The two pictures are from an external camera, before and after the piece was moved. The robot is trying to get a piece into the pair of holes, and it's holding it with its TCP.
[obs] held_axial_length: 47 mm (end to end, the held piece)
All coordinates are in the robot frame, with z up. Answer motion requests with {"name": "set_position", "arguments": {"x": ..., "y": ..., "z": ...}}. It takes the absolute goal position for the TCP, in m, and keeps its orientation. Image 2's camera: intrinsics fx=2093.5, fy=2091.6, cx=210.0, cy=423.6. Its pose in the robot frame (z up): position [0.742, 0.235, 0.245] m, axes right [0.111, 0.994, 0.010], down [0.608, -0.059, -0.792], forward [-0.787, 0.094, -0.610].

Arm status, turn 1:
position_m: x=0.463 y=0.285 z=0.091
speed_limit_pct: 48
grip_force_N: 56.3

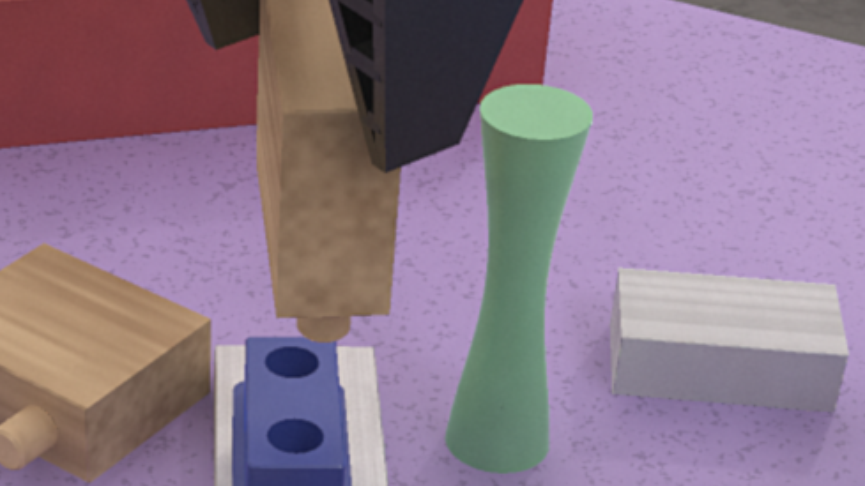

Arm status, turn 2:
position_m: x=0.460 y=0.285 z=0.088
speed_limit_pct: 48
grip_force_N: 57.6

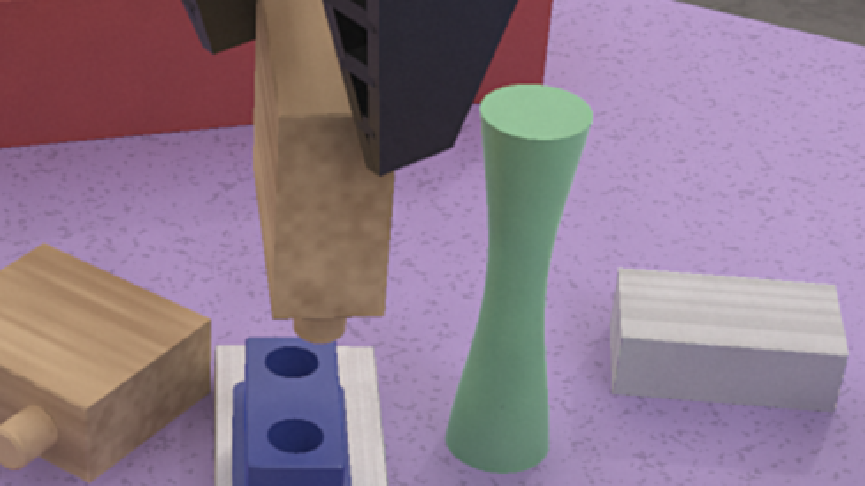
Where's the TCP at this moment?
x=0.460 y=0.285 z=0.088

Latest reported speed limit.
48%

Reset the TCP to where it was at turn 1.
{"name": "set_position", "arguments": {"x": 0.463, "y": 0.285, "z": 0.091}}
